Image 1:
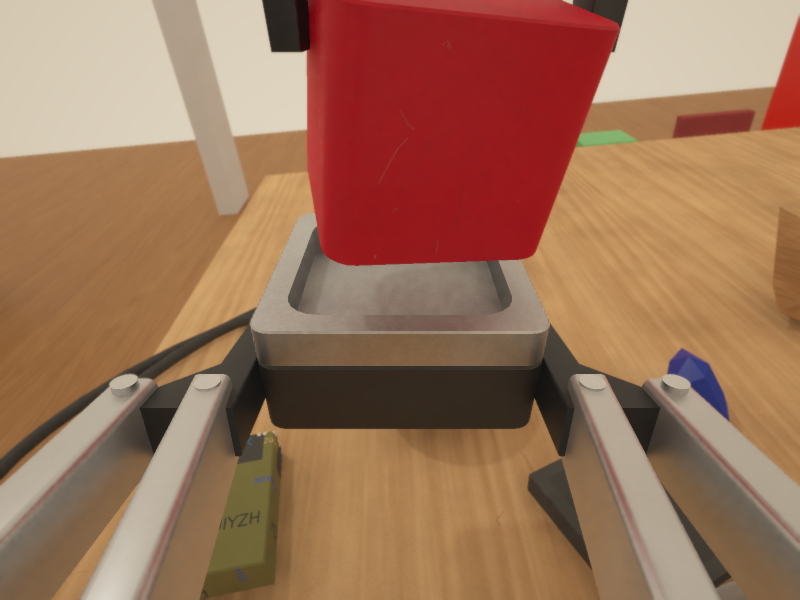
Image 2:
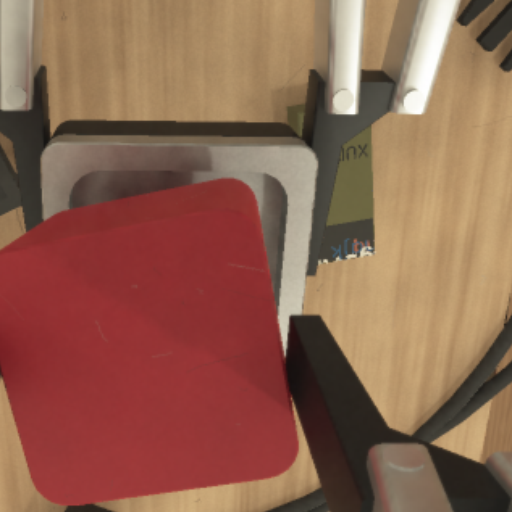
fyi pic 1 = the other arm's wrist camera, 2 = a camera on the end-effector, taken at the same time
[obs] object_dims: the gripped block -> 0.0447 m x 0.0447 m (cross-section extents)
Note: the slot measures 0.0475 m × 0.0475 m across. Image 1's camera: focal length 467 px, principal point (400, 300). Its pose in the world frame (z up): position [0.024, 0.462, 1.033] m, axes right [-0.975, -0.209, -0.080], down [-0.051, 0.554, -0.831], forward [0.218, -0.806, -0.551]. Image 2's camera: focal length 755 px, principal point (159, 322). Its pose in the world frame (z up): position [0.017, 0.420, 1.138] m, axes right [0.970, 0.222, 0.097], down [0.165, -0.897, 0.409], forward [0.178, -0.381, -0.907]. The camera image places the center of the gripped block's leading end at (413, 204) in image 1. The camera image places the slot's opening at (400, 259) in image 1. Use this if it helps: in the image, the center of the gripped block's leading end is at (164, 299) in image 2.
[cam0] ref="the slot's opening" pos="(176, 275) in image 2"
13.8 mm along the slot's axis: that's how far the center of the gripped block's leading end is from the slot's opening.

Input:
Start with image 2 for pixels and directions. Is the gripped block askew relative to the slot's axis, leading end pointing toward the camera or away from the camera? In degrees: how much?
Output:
away, 8.5°
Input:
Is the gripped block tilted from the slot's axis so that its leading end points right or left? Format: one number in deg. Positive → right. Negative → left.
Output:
6.3
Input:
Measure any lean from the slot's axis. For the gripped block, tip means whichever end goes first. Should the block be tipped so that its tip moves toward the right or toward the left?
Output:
Its tip should move toward the left.
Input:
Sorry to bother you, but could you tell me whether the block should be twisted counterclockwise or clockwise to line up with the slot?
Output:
Clockwise
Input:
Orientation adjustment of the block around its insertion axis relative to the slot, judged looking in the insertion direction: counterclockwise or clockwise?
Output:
clockwise
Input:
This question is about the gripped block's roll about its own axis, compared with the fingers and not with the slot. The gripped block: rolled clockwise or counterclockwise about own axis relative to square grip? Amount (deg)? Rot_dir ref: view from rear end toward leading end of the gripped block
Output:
counterclockwise, 12.9°
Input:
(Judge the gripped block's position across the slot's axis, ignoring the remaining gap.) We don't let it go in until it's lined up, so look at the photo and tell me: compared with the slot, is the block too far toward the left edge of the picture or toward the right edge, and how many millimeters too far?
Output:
Toward the left edge, 3.0 mm
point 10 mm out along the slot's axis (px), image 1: (400, 220)
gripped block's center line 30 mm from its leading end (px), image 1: (436, 61)
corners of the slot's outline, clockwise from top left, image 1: (316, 220), (483, 220), (519, 314), (280, 314)
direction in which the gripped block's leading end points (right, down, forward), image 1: [-0.12, 0.75, 0.65]
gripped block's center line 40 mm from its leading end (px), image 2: (140, 365)
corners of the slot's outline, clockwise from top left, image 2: (67, 170), (290, 172), (273, 367), (75, 366)
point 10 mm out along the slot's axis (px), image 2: (178, 292)
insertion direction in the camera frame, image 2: [-0.02, -0.42, 0.91]
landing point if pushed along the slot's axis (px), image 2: (163, 275)
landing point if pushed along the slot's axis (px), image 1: (412, 259)
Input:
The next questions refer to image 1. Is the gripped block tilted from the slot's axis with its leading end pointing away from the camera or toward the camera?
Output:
away
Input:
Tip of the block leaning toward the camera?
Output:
No
